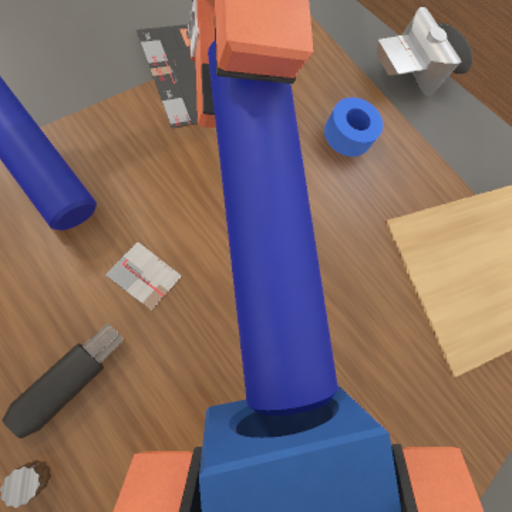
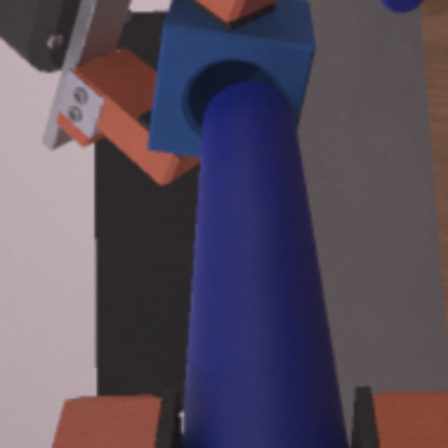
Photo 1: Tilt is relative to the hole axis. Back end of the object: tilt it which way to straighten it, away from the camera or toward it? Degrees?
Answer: Toward the camera, 3°
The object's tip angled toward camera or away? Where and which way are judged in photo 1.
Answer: toward
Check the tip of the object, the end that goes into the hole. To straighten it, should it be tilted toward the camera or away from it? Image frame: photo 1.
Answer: Away from it
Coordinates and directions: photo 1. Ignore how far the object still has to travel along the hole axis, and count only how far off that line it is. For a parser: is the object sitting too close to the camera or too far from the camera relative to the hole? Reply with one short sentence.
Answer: It is too far from the camera.
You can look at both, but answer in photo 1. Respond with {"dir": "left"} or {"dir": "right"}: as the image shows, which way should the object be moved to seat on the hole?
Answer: {"dir": "left"}
